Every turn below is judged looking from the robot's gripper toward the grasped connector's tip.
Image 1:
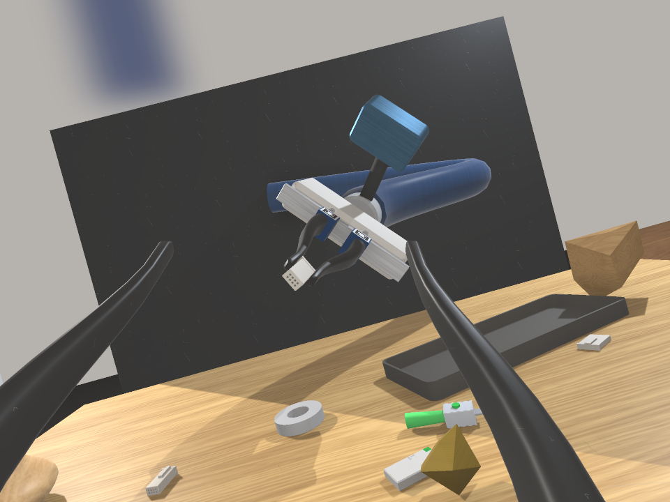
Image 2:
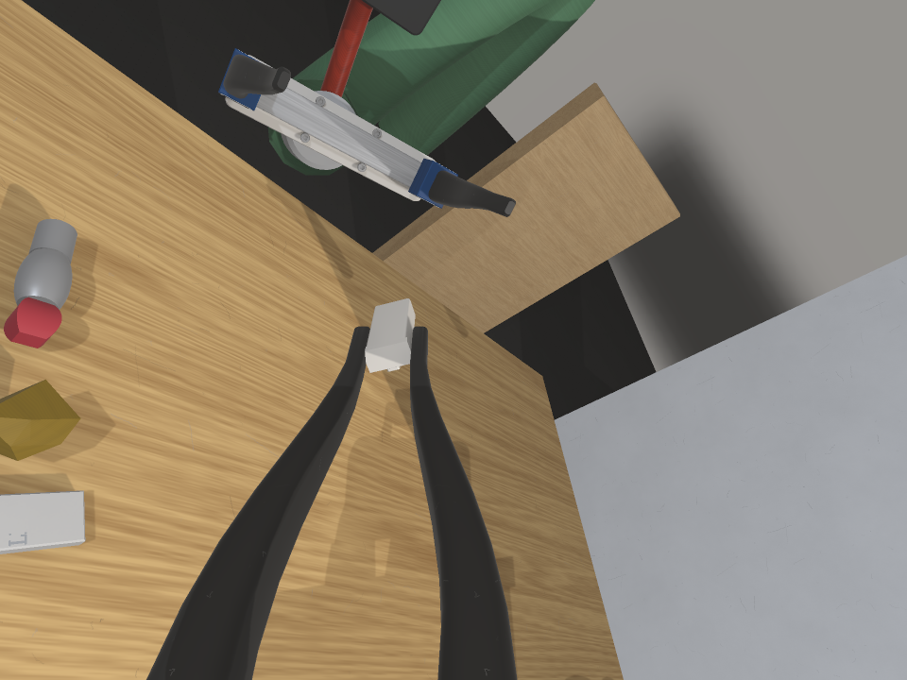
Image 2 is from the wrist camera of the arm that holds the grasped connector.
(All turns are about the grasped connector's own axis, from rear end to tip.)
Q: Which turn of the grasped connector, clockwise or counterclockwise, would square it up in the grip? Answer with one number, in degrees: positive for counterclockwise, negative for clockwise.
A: -15
